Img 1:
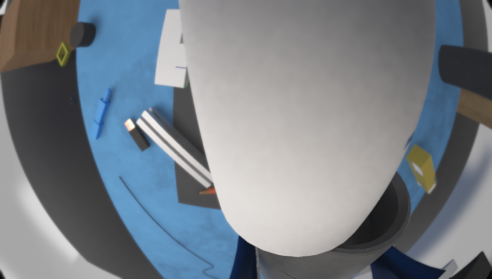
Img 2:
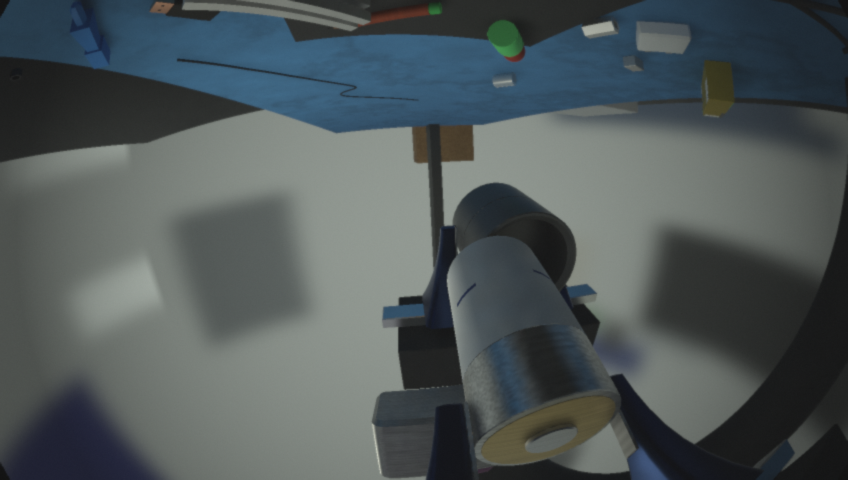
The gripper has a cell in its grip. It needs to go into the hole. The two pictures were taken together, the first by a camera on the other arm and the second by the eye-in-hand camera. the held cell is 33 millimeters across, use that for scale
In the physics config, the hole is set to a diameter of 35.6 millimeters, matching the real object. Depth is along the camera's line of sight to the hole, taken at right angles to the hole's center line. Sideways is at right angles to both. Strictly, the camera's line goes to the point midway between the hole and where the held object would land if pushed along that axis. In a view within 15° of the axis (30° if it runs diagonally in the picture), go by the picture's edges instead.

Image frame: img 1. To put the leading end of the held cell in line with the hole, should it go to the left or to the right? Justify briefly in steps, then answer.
Tip at (295, 184), hole at (343, 177)
Gap along the axis ≈ 1.5 mm
Pushed straight in, it lands at (294, 188)
Its miss has a component of 43.0 px to the left
Scale that way ≈ 4.08 px/mm
Offset = 43.0 / 4.08 = 10.5 mm
=> right
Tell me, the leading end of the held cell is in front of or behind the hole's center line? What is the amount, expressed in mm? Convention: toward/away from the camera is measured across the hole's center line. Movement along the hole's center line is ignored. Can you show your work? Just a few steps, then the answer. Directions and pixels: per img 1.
Img 1: tip at (295, 184), hole at (343, 177)
Img 2: tip at (493, 277), hole at (527, 267)
Let g be the gap along the axis, d the offset away from img 1's camera, and s the offset to the right in img 1
s ≈ -10.6 mm
In img 1 it looks -5.1 mm out along the axis: 0.8 g + 0.6 d + 0.09 s = -5.1
In img 2 it looks -11.8 mm across the axis (right is positive): 0.95 d + 0.32 s = -11.8
Solving: g = 1.5 mm, d = -8.9 mm
=> in front, 8.9 mm
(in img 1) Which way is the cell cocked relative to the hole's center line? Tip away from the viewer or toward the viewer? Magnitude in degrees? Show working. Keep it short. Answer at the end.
If it were straight, the cell would be seen about 47° from end-on
It's seen about 43° from end-on
Its rear end leans 47 - 43 = 4° toward the viewer, so its tip points away from the viewer
=> away, 4°
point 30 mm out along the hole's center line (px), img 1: (372, 51)
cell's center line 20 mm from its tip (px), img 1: (306, 93)
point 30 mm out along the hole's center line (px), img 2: (564, 316)
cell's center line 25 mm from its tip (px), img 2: (511, 325)
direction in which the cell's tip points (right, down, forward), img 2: [-0.03, -0.45, 0.89]
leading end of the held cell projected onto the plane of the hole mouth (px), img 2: (492, 275)
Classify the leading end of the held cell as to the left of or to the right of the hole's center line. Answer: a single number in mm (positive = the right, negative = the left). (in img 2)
-12.4
